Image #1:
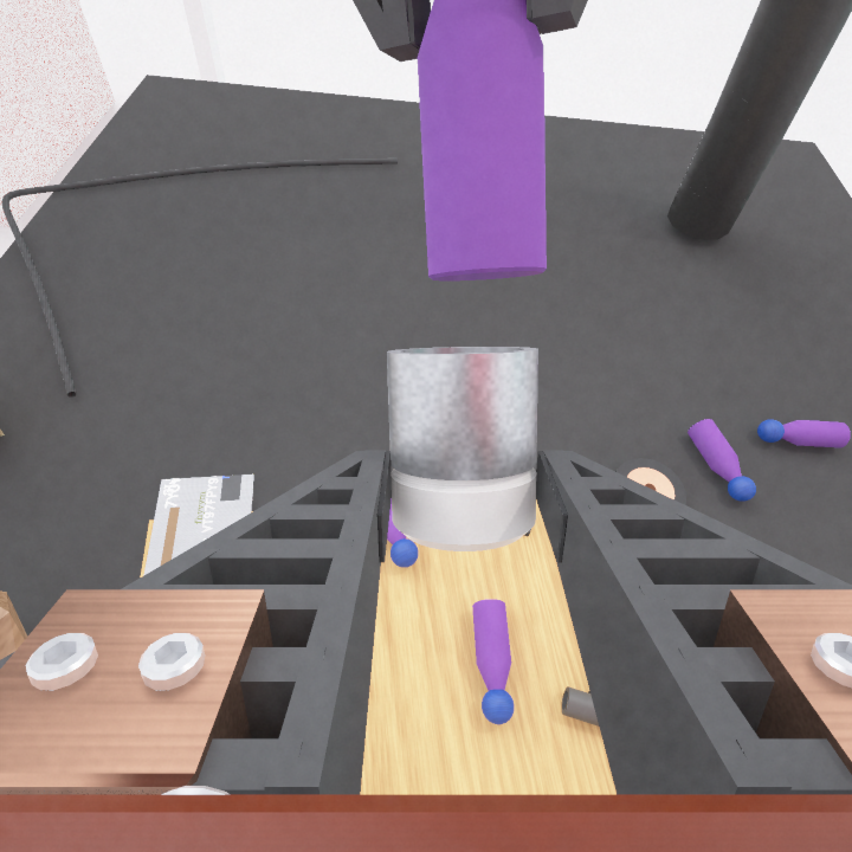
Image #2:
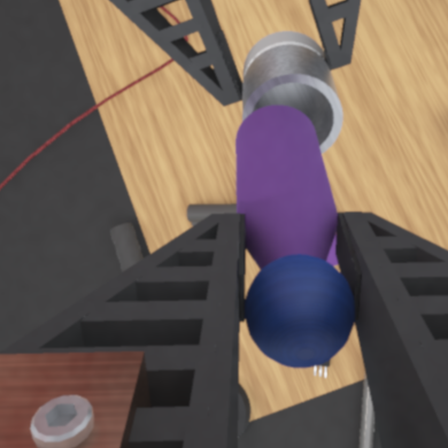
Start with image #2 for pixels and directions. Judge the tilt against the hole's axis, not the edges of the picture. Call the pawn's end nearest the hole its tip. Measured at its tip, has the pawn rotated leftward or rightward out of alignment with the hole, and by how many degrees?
Leftward, 2°
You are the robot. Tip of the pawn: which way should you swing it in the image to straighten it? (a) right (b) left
a
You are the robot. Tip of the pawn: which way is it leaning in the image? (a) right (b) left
b
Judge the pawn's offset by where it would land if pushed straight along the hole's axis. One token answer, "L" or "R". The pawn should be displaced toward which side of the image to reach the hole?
R
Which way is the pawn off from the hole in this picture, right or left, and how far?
Left, 4.2 mm
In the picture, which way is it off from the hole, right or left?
left
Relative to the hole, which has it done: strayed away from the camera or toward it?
toward
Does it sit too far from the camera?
No.
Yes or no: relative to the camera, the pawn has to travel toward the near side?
No
